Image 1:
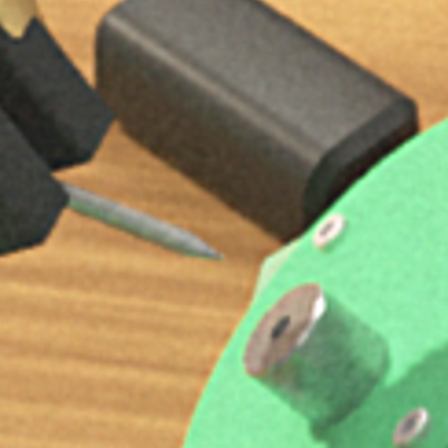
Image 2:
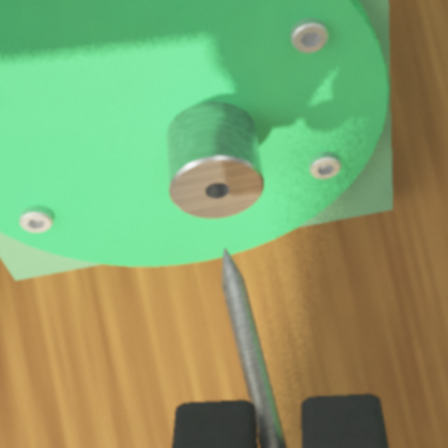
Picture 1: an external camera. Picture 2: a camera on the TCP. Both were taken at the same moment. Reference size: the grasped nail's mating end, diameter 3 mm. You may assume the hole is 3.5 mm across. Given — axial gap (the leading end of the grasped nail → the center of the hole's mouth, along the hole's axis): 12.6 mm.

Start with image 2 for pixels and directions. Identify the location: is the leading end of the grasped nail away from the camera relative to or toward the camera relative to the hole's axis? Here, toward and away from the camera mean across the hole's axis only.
toward
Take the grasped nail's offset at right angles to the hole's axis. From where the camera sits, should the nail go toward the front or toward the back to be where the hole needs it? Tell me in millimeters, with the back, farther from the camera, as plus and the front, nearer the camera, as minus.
+3 mm
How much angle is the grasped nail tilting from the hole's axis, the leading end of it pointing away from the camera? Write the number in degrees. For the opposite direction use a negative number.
-16
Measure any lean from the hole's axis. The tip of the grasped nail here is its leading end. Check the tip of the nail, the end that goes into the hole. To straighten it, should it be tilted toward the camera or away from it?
Away from it
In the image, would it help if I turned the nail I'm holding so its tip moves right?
Yes
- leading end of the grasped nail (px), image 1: (221, 258)
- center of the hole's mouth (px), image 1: (280, 327)
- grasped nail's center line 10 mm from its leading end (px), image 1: (143, 227)
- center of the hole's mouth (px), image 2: (217, 190)
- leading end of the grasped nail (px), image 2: (224, 248)
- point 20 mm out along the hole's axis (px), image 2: (230, 313)
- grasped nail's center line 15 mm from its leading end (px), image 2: (253, 365)
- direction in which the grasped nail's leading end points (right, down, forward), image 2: [-0.26, -0.83, 0.49]
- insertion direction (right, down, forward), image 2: [-0.13, -0.68, 0.72]
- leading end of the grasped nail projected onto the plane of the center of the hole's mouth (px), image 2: (217, 175)
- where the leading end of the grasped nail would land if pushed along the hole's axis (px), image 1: (298, 319)
